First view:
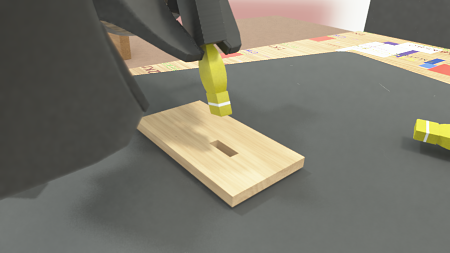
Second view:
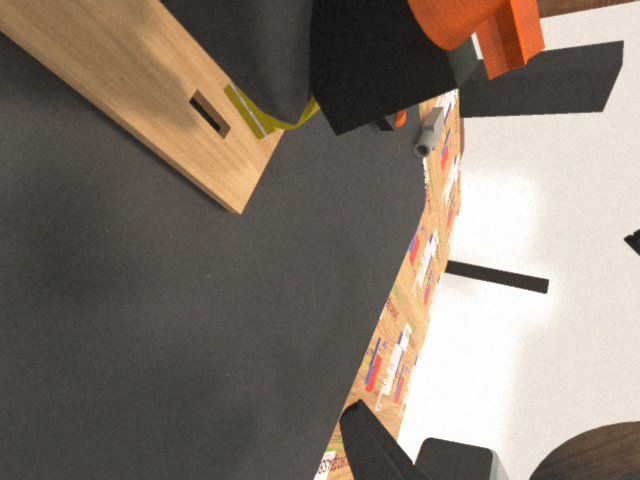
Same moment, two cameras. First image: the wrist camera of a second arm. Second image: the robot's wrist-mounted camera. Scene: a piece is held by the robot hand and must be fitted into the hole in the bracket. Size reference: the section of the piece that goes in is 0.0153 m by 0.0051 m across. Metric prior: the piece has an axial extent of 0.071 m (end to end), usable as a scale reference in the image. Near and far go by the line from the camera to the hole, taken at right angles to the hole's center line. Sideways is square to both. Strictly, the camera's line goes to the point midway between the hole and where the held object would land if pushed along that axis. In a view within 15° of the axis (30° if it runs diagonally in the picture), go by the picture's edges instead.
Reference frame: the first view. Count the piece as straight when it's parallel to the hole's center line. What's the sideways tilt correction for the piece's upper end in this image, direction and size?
Right, 13°
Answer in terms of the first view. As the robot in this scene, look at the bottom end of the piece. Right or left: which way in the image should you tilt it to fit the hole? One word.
left
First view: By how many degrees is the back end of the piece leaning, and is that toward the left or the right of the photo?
13°, toward the left.
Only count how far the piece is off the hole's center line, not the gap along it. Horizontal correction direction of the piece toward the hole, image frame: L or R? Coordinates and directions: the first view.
R
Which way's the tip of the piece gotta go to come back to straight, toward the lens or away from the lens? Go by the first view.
Away
